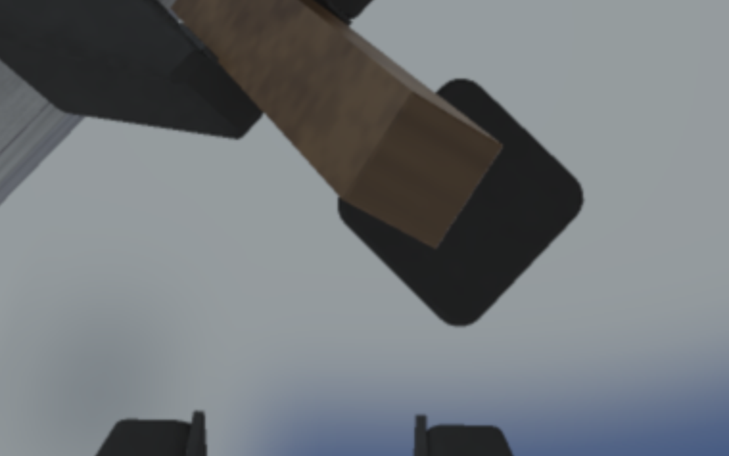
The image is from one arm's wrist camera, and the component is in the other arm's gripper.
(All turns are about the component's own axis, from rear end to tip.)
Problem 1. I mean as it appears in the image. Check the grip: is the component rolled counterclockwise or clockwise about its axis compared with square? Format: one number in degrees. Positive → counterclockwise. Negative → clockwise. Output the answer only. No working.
13

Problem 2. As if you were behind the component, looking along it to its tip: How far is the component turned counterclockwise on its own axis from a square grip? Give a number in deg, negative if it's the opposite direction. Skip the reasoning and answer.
-13

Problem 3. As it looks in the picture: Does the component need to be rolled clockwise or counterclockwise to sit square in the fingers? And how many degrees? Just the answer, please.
13 deg clockwise
